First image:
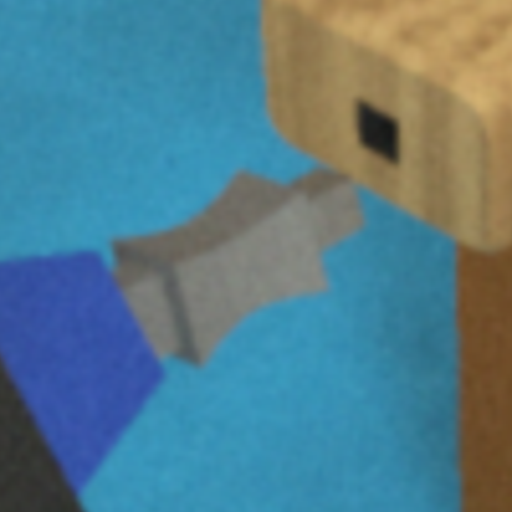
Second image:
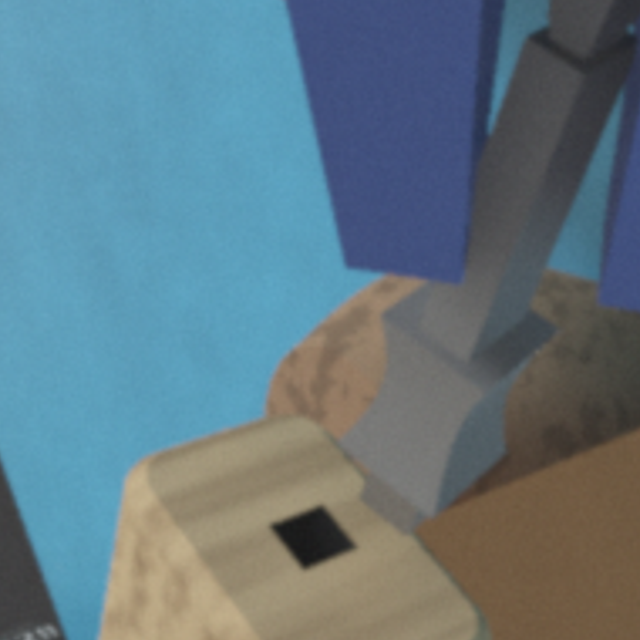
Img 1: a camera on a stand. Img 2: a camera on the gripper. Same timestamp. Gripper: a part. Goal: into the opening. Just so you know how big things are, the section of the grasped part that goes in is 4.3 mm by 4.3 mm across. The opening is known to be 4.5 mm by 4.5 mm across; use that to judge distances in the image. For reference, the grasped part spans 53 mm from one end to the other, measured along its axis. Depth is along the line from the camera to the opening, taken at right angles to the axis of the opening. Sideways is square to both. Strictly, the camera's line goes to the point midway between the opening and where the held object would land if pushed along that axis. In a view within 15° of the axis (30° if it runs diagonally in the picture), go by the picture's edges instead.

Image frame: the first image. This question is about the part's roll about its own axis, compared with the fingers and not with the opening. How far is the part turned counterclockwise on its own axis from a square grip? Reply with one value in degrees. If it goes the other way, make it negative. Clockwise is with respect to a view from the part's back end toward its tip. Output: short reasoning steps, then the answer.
Across its tip, its midline runs from (337, 170) to (348, 220)
Square in the fingers, that would run from (329, 171) to (356, 219)
So it's rolled about 29° clockwise
Answer: -29

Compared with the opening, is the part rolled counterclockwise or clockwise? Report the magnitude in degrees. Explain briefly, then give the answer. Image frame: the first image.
Across its tip, its midline runs from (337, 170) to (348, 220)
Matched to the opening, that would run from (342, 173) to (343, 217)
So it's rolled about 17° counterclockwise
Answer: Counterclockwise, 17 degrees

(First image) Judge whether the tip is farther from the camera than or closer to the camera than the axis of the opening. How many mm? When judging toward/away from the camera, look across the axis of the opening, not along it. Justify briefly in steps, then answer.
The first image: tip at (342, 195), opening at (378, 132)
The second image: tip at (400, 502), opening at (313, 536)
Let g be the gap along the axis, d the offset away from the first image's camera, and s the offset downward in the first image
s ≈ 2.5 mm
In the first image it looks 4.9 mm out along the axis: 0.83 g + 0.55 d = 4.9
In the second image it looks 5.3 mm across the axis (right is positive): 1.0 d - 0.05 s = 5.3
Solving: g = 2.3 mm, d = 5.4 mm
Answer: Farther, 5.4 mm

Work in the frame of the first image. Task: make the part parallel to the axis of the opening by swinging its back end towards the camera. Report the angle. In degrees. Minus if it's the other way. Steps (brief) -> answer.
If it were straight, the part would be seen about 58° from end-on
It's seen about 61° from end-on
Its back end leans 61 - 58 = 3° farther from the camera, so its tip points closer to the camera
Answer: 3
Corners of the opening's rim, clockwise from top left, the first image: (355, 97), (398, 120), (400, 167), (357, 143)
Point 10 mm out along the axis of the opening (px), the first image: (283, 196)
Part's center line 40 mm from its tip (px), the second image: (588, 32)
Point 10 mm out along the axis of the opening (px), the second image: (341, 430)
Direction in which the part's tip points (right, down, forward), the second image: [-0.31, 0.75, 0.58]
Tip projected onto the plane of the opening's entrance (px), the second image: (393, 526)
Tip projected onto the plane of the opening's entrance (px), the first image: (364, 180)

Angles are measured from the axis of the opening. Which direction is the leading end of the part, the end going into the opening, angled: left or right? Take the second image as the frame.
left

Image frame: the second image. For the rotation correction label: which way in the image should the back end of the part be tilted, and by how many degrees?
Left, 3°
